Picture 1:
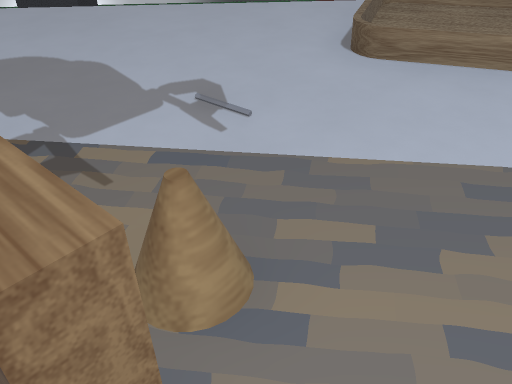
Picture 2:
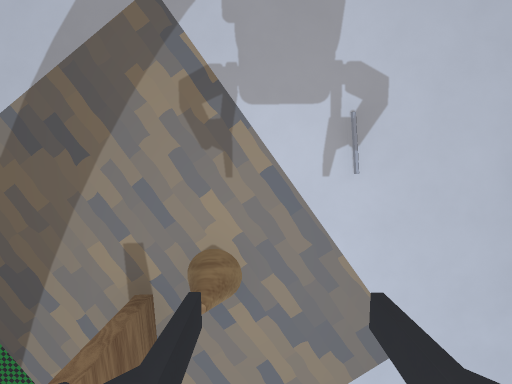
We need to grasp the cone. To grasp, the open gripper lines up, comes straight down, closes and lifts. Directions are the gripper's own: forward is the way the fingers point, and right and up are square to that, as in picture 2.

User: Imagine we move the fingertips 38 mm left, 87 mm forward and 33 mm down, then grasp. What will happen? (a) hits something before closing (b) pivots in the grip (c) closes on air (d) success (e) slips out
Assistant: d

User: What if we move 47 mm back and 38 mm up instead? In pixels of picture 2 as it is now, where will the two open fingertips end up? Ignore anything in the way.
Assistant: (143, 273) and (476, 273)

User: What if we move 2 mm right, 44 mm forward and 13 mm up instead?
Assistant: (221, 246) and (340, 246)

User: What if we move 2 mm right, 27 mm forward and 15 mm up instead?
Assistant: (216, 254) and (351, 254)

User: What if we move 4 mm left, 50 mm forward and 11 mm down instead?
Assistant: (214, 280) and (326, 280)

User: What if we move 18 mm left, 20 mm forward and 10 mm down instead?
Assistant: (177, 304) and (315, 305)

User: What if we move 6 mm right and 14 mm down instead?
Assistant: (217, 340) and (383, 341)
